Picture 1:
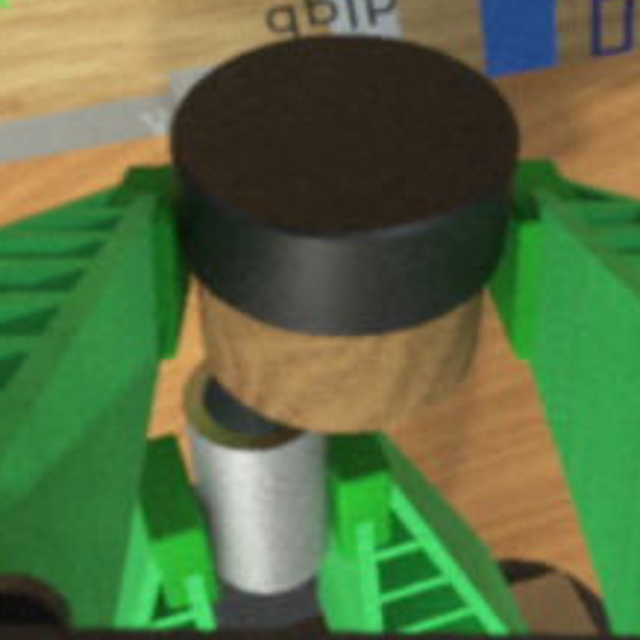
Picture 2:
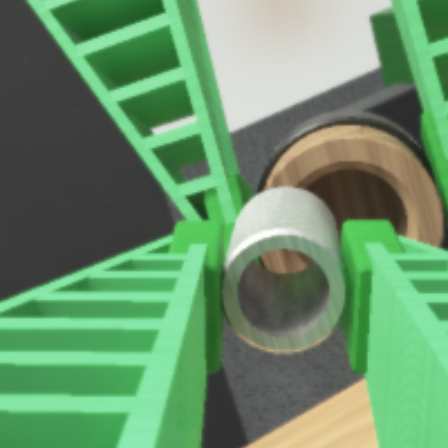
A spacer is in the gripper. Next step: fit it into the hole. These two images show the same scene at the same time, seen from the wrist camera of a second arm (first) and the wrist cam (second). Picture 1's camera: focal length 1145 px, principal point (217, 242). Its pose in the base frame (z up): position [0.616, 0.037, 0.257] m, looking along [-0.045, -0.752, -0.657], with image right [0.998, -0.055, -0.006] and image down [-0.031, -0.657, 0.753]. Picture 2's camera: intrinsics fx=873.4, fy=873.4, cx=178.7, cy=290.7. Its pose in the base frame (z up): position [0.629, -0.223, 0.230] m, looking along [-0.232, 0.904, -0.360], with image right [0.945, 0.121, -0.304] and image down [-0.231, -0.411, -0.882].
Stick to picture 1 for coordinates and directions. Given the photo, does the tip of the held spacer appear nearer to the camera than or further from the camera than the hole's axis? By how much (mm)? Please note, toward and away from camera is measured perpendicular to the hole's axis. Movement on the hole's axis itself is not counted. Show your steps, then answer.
Picture 1: tip at (253, 394), hole at (337, 327)
Picture 2: tip at (285, 238), hole at (348, 228)
Let g be the gap along the axis, d the offset away from picture 1's camera, and s the offset to the right in picture 1
s ≈ -10.4 mm
In picture 1 it looks 8.6 mm out along the axis: 0.7 g - 0.72 d - 0.04 s = 8.6
In picture 2 it looks 0.4 mm out along the axis: 0.23 g + 0.96 d - 0.16 s = 0.4
Solving: g = 8.3 mm, d = -3.3 mm
=> nearer, 3.3 mm
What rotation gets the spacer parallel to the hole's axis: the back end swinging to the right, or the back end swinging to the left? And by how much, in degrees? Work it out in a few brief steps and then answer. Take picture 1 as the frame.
Tip at (253, 394)
30 mm back along its center line: (267, 531)
If it were straight, that would be at (260, 534)
The difference has a component of 7.0 px to the right
At about 7.09 px/mm, that's 7.0 / 7.09 = 1.0 mm
Its back end leans asin(1.0 / 30) = 2° that way, so its tip points to the left
=> left, 2°
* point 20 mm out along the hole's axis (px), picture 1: (334, 432)
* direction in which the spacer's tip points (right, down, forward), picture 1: [-0.09, -0.74, -0.67]
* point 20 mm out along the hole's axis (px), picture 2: (351, 257)
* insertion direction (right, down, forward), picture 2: [0.16, -0.29, 0.94]
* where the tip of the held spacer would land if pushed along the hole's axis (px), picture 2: (287, 227)
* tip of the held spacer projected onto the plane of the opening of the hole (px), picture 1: (251, 348)
